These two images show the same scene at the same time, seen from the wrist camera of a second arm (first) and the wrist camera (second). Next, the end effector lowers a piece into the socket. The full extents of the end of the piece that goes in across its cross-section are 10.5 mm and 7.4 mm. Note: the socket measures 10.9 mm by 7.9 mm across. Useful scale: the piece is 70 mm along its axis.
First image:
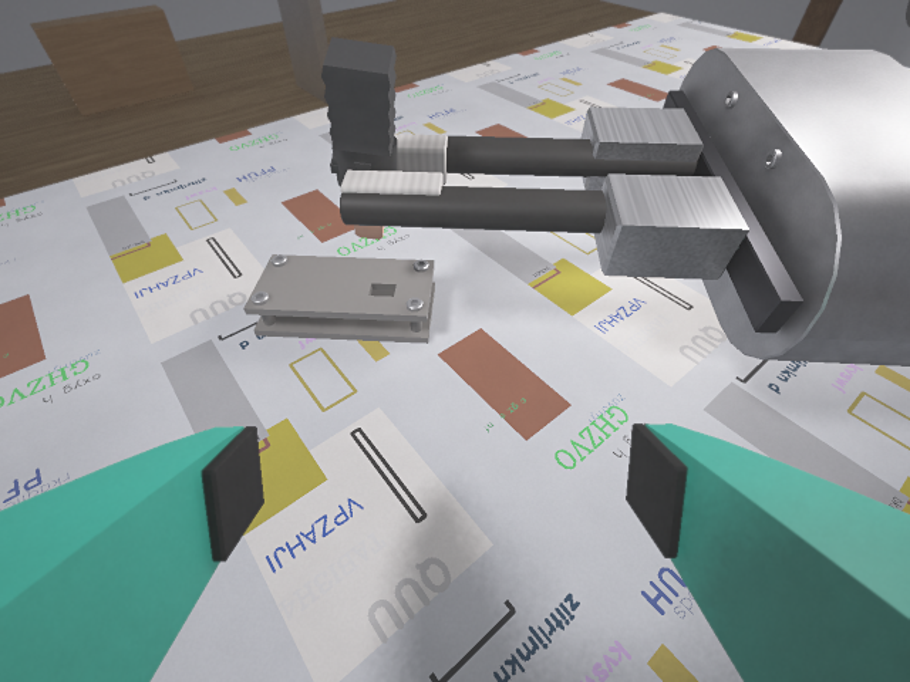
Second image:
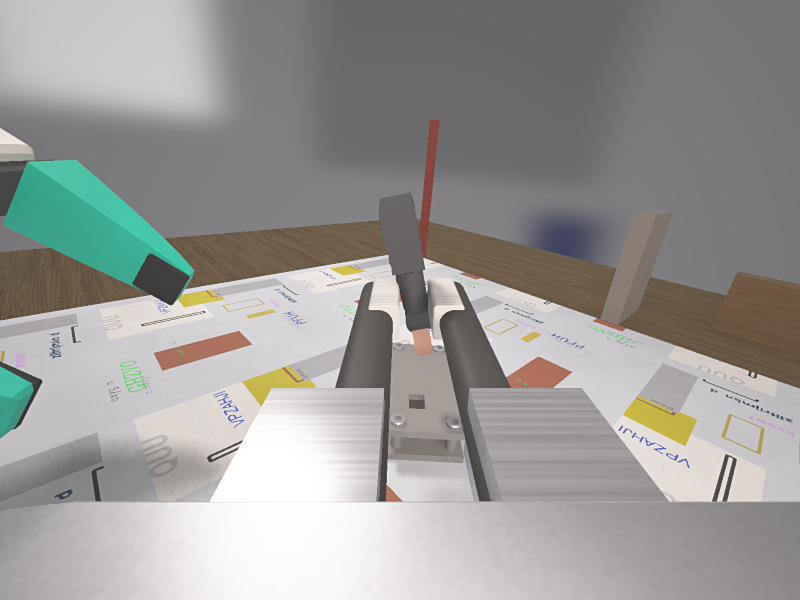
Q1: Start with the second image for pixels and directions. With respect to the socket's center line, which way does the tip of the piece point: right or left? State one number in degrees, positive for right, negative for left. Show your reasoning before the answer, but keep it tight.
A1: Tip at (424, 349)
50 mm back along its center line: (405, 250)
If it were straight, that would be at (436, 243)
The difference has a component of 30.0 px left
At about 2.51 px/mm, that's 30.0 / 2.51 = 12.0 mm
Its back end leans asin(12.0 / 50) = 14° that way, so its tip points right
=> +14

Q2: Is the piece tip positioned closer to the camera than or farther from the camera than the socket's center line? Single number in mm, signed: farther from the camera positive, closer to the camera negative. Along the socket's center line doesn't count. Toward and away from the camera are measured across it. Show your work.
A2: The second image: tip at (424, 349), socket at (416, 401)
The first image: tip at (370, 233), socket at (382, 289)
Let g be the gap along the axis, d the offset away from the second image's camera, and s the offset to the right in the second image
s ≈ 0.9 mm
In the second image it looks 23.2 mm out along the axis: 0.79 g + 0.62 d = 23.2
In the first image it looks -1.3 mm across the axis (right is positive): -0.93 d + 0.37 s = -1.3
Solving: g = 28.0 mm, d = 1.8 mm
=> +1.8

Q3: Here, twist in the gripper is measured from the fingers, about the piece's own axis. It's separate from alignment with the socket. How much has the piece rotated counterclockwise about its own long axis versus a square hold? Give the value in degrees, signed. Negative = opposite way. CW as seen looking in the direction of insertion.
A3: +1

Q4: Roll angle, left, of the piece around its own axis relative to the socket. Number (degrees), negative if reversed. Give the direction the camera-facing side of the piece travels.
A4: -1

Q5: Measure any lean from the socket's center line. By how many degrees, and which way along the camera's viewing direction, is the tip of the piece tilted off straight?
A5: 9° away from the camera

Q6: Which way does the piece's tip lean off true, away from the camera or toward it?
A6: Away
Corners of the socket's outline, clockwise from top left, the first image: (371, 283), (396, 284), (393, 296), (368, 295)
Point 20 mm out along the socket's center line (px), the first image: (376, 252)
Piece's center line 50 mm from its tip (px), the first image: (363, 121)
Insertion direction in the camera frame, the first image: [0.01, 0.69, 0.73]
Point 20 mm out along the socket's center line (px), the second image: (420, 366)
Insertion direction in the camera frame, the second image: [-0.07, 0.92, 0.38]
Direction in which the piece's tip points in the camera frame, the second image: [0.19, 0.85, 0.49]
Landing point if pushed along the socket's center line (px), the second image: (418, 399)
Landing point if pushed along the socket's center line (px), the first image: (379, 288)

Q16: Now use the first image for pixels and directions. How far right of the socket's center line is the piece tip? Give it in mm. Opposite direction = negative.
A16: -1.3
